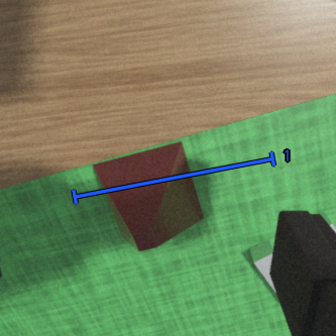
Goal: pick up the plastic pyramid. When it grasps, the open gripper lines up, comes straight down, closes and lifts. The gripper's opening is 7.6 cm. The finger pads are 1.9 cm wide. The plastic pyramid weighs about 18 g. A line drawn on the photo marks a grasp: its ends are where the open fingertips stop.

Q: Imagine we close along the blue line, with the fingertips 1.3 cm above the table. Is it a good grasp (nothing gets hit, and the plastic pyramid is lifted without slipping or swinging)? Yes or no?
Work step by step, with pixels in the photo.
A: Open fingertips: (74, 196) and (272, 158)
Way in: clear.
The fingers overlap it by 2.1 cm from their tips.
Width at the pads: 2.5 cm
Once gripped, the pads press on it about 25° from head-on.
Weight: about 18 g
Center of mass: (148, 205), 0.7 cm horizontally from the middle of where it's gripped
The pads can hold that.
Answer: Yes
